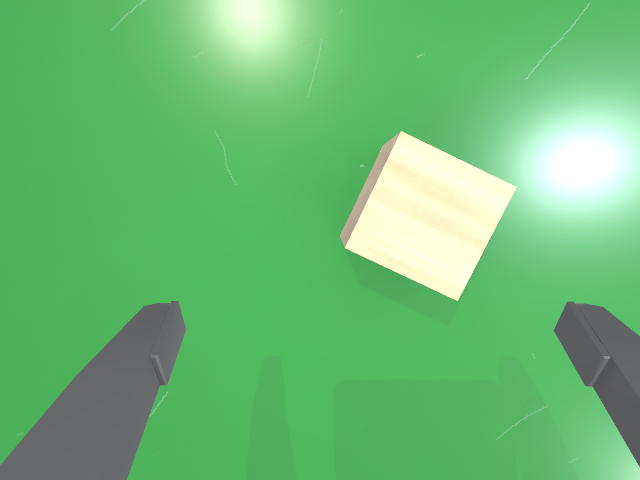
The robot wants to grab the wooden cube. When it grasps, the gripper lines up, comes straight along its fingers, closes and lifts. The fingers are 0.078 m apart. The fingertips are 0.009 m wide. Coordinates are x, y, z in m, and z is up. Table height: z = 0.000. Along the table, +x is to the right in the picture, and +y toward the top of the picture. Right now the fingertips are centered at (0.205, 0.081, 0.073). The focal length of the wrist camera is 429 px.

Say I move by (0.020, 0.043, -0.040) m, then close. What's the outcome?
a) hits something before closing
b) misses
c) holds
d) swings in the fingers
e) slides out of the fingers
e

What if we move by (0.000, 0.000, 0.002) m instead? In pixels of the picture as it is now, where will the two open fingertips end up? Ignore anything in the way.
(178, 318) and (566, 319)

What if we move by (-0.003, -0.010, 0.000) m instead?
(172, 361) and (544, 362)
